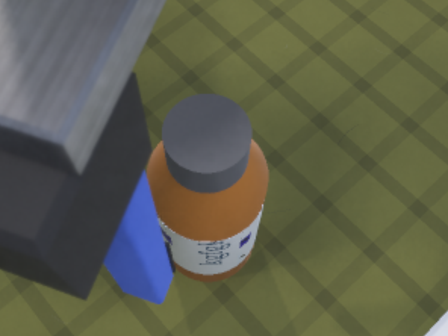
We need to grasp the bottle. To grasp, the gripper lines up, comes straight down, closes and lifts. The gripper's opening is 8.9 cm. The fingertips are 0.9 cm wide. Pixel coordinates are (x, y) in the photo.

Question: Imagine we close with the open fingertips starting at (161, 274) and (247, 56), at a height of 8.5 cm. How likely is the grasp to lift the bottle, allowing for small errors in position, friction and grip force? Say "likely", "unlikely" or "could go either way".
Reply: likely
